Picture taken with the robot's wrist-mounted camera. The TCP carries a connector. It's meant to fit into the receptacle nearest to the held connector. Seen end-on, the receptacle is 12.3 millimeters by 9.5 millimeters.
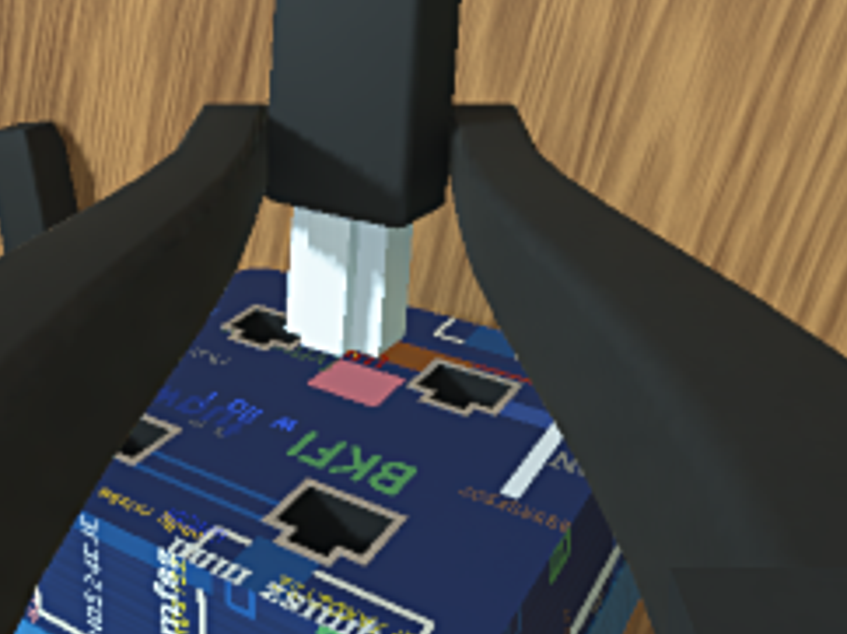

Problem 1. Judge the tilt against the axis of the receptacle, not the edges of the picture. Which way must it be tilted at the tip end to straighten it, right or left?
right

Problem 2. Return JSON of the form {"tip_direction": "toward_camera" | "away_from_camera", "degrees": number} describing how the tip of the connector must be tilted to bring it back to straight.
{"tip_direction": "away_from_camera", "degrees": 5}

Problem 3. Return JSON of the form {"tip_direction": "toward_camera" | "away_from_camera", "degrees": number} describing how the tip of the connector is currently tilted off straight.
{"tip_direction": "toward_camera", "degrees": 5}

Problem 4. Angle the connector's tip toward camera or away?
away

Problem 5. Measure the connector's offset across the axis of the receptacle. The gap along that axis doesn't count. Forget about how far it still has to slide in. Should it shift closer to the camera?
No

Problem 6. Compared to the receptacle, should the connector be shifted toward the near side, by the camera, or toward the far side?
Toward the far side, 2.4 mm.

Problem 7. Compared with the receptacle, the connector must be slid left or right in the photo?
Left

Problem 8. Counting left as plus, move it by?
1.4 mm
